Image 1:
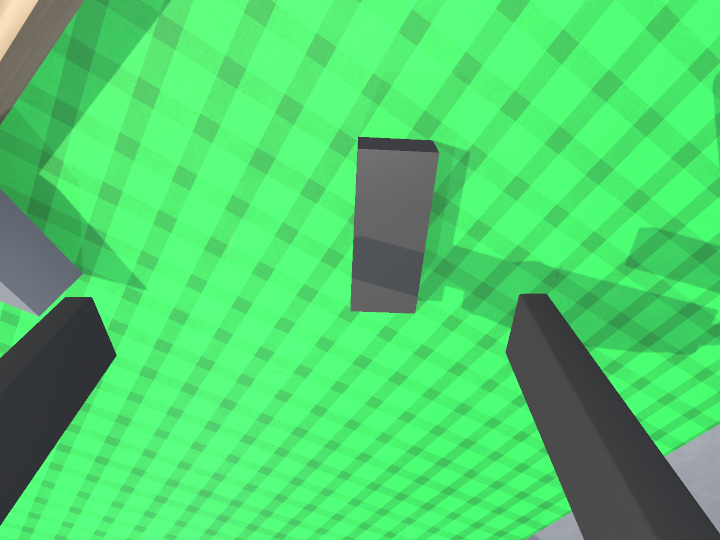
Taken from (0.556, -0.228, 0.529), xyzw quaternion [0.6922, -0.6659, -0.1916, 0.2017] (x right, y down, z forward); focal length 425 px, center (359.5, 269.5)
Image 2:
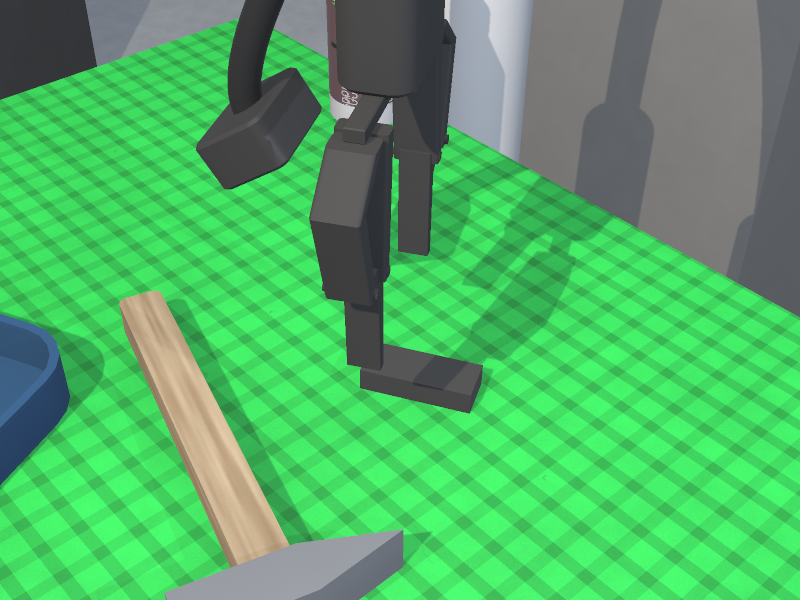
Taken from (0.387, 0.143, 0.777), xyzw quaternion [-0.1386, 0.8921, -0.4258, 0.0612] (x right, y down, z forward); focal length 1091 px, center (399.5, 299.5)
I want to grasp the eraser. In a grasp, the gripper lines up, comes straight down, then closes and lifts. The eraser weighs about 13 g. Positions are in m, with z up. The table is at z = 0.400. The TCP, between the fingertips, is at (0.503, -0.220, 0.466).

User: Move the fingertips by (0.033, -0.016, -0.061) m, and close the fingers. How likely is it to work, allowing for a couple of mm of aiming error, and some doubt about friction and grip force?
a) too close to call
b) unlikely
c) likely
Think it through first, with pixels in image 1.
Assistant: Open fingertips: (242, 90) and (530, 88)
Their height above the table: 0.005 m
Way in: clear.
Between the pads: nothing. They close 0.007 m to the side of it.
Answer: b

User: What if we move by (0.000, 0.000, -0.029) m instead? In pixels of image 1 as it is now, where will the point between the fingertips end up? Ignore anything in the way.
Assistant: (320, 250)

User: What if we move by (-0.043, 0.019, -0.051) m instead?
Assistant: (270, 324)
